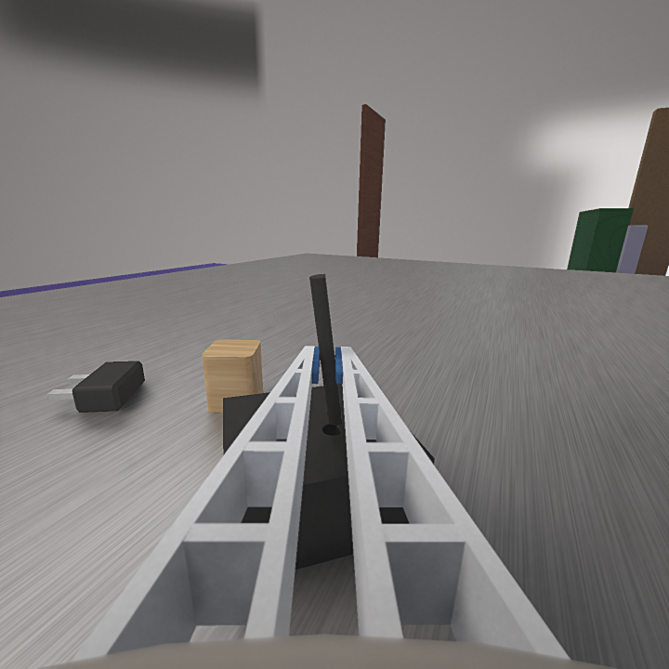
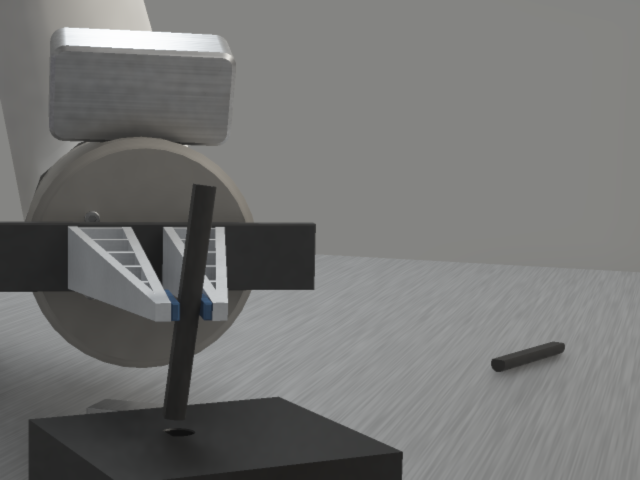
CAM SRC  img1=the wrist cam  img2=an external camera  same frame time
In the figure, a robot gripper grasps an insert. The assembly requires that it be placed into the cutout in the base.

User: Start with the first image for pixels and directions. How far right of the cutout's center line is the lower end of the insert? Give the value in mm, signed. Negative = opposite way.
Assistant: 1.7

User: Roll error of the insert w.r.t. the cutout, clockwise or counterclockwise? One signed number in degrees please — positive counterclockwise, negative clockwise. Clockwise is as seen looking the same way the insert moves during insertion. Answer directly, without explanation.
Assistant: -16.2

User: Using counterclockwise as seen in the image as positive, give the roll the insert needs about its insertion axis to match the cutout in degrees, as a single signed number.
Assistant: 16.2

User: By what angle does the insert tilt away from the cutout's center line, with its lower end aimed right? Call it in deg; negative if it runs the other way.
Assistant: 7.0

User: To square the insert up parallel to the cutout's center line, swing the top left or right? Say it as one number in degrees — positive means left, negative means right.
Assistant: -7.0

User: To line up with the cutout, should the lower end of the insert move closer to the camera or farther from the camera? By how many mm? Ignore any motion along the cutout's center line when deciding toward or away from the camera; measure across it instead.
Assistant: 0.5 mm closer

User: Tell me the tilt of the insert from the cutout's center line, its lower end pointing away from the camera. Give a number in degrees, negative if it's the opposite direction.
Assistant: 2.5

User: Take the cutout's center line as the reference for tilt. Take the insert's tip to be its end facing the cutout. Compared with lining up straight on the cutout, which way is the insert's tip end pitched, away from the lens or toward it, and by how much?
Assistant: Away from the lens, 2.5°
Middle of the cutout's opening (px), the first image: (332, 429)
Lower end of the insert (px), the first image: (337, 420)
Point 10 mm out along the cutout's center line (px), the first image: (332, 407)
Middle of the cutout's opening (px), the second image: (177, 432)
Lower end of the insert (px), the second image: (171, 417)
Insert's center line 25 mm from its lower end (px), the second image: (184, 318)
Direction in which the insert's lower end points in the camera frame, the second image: [-0.14, 0.99, 0.05]
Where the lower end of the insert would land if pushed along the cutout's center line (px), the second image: (171, 432)
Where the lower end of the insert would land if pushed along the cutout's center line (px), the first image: (336, 428)

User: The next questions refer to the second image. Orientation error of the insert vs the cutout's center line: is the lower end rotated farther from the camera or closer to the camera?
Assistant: Closer

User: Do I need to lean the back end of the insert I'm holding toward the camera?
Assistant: Yes.
